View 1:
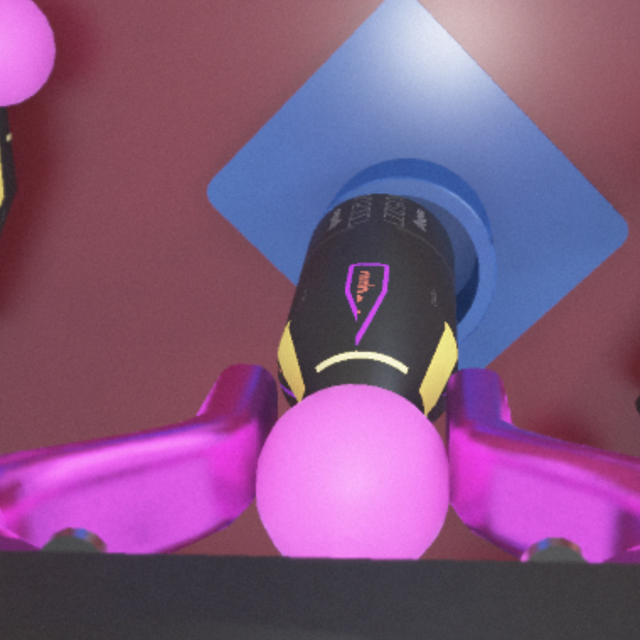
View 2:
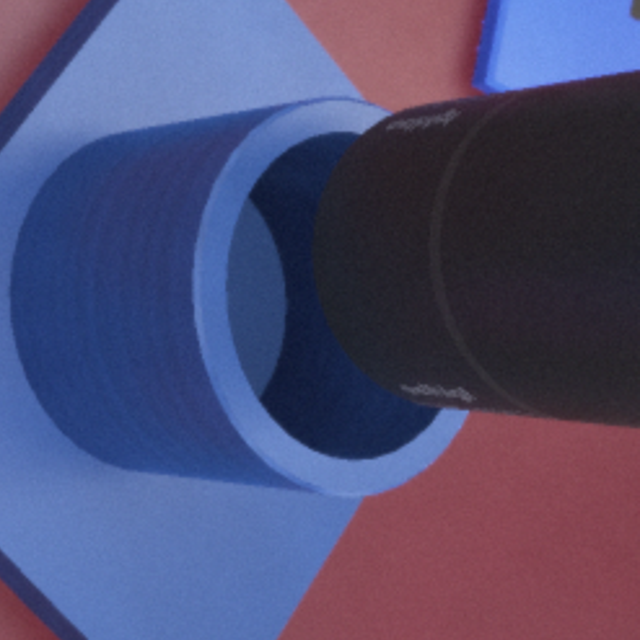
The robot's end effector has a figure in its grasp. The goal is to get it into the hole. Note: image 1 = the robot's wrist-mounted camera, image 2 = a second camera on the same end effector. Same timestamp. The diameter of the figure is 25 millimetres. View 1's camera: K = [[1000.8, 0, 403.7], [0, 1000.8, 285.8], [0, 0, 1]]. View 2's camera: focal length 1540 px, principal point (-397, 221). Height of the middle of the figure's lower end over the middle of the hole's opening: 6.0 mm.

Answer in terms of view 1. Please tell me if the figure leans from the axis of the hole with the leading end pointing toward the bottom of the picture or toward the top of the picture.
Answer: up
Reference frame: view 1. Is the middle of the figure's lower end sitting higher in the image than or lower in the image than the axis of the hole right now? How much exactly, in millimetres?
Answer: higher, 4 mm
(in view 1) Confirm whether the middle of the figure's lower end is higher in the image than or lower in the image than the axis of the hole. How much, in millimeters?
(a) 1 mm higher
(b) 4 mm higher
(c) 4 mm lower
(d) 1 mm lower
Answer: b
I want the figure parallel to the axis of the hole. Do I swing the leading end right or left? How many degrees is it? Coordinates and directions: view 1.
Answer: right, 1°
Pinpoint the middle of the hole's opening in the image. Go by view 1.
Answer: (400, 273)
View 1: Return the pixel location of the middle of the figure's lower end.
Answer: (380, 261)
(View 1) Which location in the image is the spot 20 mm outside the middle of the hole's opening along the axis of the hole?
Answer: (393, 304)
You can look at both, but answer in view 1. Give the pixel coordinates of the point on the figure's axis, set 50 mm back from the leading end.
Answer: (360, 427)
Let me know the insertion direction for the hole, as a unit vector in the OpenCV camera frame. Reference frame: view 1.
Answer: [0.05, -0.26, 0.96]
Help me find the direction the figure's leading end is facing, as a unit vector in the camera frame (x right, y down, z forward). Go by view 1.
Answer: [0.03, -0.44, 0.90]
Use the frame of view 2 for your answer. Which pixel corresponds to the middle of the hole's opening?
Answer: (353, 294)
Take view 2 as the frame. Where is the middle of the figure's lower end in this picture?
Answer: (443, 255)
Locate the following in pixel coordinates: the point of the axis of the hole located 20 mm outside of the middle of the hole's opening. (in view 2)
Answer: (581, 288)
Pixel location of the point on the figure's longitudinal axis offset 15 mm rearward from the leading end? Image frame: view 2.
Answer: (595, 250)
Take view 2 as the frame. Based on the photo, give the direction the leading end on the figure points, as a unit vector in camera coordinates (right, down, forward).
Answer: [-0.20, 0.04, 0.98]
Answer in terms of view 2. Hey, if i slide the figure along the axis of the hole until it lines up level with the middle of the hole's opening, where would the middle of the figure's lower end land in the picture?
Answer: (381, 258)
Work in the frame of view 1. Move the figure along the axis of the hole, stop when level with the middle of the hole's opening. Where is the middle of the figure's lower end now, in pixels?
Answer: (383, 253)
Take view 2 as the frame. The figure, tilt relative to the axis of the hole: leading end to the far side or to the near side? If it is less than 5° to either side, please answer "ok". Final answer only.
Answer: far side
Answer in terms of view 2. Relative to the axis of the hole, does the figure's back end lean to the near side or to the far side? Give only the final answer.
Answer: near side
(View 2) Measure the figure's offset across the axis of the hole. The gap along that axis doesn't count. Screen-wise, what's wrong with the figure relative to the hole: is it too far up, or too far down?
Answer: It's too far up on the screen.
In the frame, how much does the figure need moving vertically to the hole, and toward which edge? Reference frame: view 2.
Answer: 3 mm, toward the bottom edge
